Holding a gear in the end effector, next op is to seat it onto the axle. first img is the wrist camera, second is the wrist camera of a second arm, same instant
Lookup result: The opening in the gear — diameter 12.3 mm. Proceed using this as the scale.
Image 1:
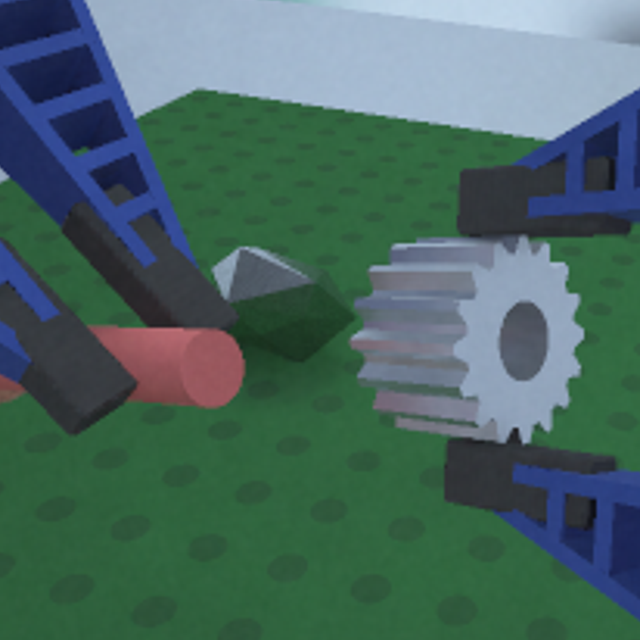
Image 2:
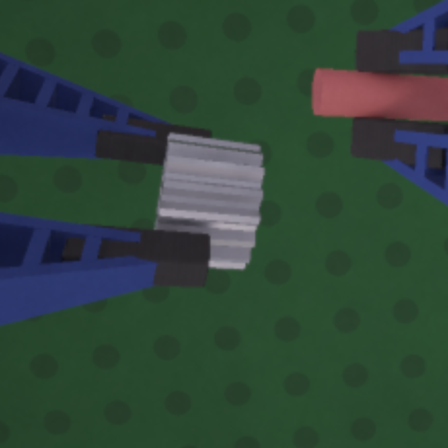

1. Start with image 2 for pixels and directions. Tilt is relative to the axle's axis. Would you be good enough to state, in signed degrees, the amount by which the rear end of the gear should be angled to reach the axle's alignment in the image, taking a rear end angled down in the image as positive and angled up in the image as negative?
+7°

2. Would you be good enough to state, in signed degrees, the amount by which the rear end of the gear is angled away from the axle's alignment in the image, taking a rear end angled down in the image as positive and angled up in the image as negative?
-7°

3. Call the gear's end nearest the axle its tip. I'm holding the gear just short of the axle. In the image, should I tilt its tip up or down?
Up

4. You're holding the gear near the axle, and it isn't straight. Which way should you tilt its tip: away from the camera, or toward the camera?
toward

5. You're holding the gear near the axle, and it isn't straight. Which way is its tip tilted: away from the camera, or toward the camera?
away

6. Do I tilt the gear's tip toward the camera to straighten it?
Yes.

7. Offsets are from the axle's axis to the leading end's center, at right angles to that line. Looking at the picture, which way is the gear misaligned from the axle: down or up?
Down

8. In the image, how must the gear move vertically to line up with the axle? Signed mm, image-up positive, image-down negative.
+28.9 mm

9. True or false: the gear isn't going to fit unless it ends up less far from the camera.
True
